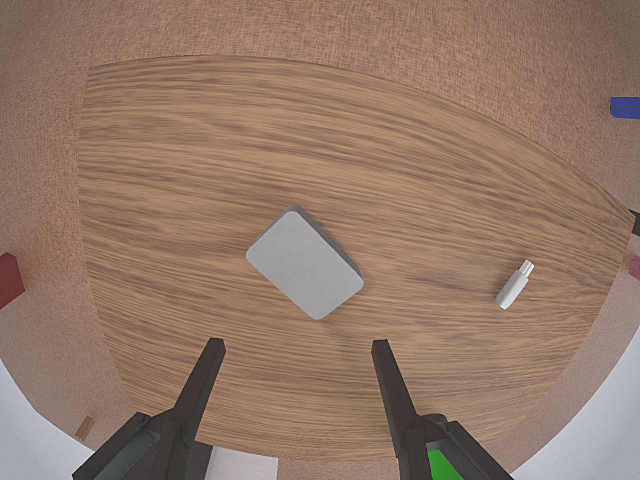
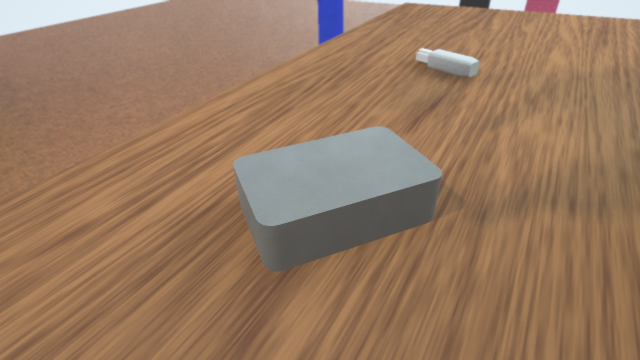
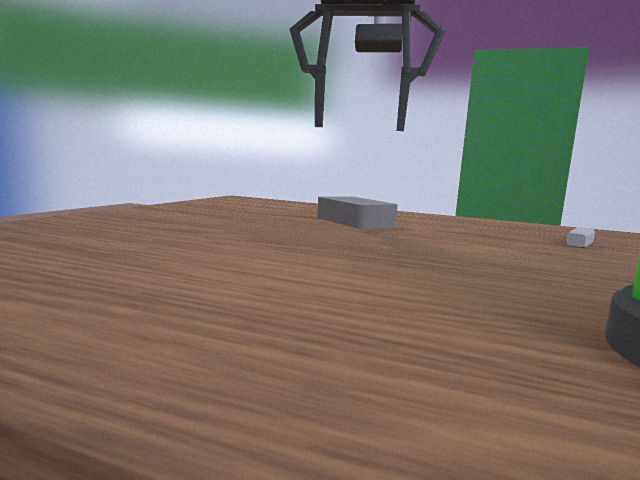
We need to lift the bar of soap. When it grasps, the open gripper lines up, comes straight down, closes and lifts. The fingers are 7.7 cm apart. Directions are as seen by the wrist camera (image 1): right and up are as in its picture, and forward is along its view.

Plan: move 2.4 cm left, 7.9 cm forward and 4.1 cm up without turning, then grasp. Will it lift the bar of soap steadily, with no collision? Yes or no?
No

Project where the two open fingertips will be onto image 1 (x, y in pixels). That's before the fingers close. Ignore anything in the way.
(227, 258) and (323, 258)
